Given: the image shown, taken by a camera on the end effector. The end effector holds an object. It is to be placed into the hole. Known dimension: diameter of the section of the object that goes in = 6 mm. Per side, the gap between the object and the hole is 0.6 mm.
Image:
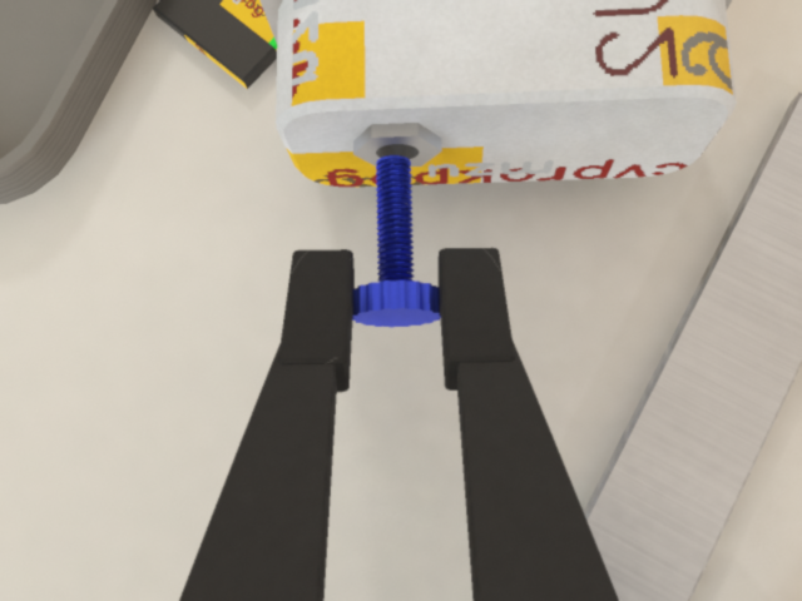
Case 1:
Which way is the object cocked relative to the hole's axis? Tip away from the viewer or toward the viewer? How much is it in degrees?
0°
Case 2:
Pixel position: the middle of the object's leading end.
[393, 161]
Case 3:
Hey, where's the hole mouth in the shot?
[397, 152]
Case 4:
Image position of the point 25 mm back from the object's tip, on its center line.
[396, 308]
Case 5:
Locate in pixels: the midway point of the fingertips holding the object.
[396, 264]
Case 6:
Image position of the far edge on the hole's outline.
[397, 161]
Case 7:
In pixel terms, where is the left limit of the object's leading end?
[376, 162]
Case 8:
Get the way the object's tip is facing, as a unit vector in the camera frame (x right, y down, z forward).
[-0.02, -0.97, 0.23]
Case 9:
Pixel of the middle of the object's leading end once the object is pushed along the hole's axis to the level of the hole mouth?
[393, 153]
